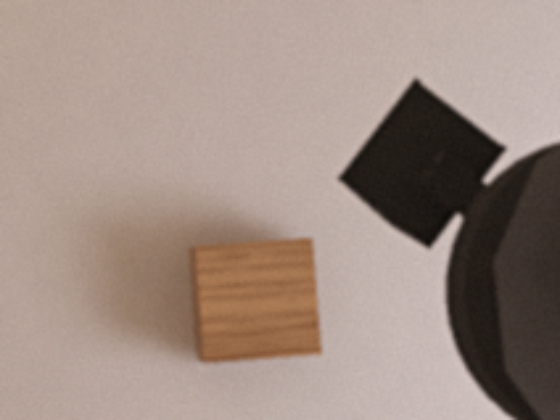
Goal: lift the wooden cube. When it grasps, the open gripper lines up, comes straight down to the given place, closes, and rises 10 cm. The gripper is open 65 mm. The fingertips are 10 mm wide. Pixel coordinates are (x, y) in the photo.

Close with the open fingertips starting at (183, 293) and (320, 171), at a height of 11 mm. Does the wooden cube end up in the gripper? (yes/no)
no
